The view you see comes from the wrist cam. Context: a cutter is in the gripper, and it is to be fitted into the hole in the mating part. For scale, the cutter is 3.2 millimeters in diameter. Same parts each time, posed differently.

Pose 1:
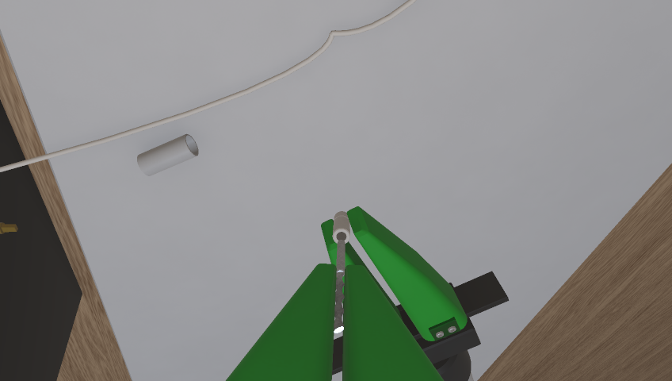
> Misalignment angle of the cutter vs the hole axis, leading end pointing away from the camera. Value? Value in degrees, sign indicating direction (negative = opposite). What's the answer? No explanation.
0

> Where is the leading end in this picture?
[341, 243]

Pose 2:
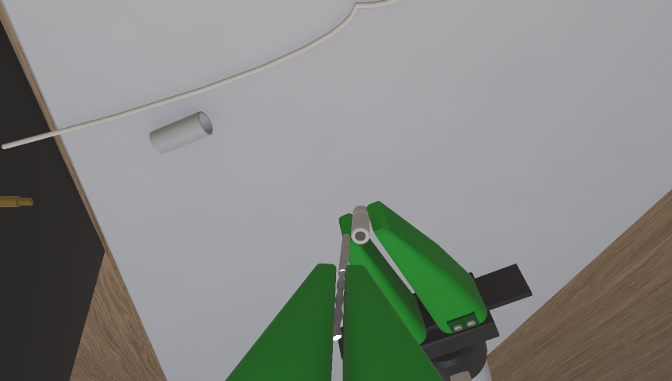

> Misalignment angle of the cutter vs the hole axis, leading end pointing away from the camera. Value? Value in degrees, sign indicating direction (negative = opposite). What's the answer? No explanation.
0

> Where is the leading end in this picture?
[346, 236]

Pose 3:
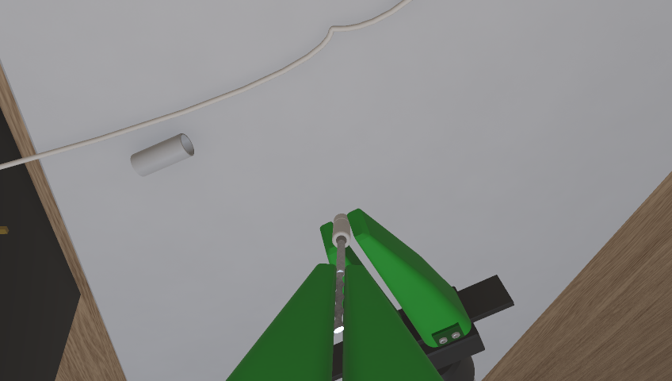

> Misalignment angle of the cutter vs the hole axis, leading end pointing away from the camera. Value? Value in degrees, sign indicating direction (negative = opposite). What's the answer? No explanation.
0

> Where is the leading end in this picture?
[341, 243]

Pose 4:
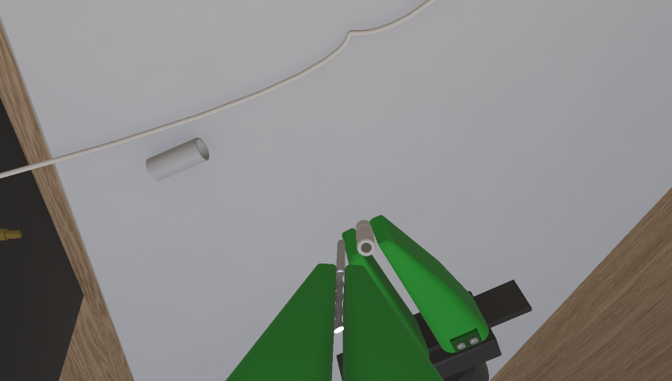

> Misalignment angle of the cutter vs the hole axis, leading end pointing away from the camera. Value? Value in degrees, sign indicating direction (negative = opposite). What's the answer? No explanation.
0

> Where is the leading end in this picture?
[341, 243]

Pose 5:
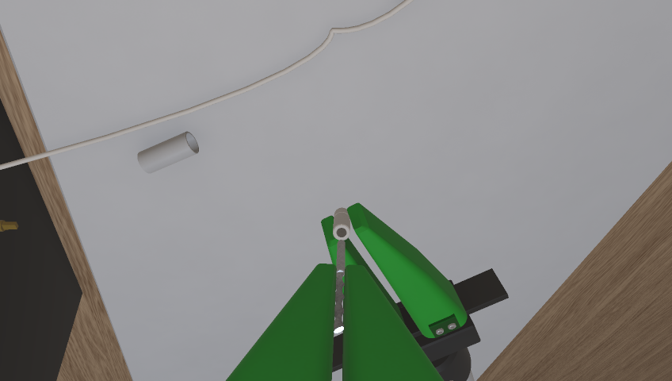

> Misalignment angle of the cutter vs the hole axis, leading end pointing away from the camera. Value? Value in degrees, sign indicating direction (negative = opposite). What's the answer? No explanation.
0

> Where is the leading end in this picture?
[341, 243]

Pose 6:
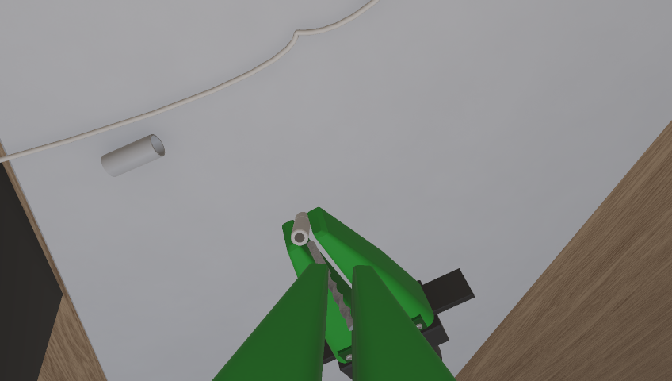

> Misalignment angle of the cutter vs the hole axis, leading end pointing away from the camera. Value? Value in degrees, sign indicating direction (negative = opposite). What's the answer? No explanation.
3

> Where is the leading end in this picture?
[311, 244]

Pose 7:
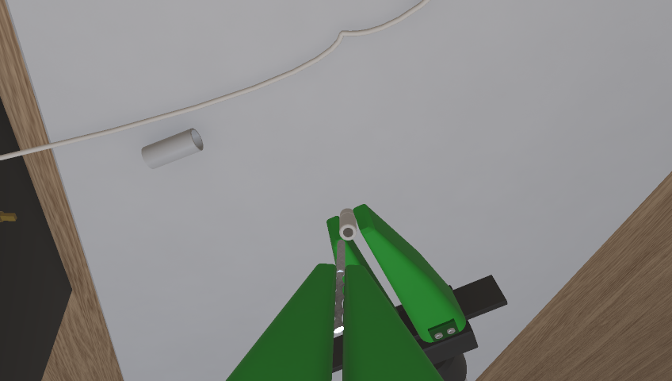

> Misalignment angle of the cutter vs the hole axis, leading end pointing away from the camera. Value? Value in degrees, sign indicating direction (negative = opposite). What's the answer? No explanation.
-1

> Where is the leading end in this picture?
[341, 243]

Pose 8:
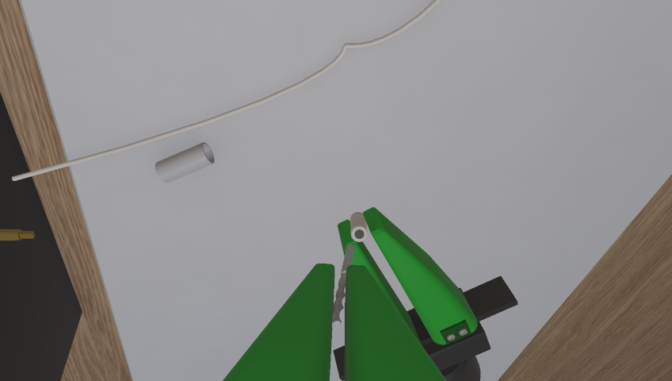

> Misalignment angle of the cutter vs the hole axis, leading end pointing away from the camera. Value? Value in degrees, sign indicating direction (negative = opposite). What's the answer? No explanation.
1

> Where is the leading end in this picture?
[350, 247]
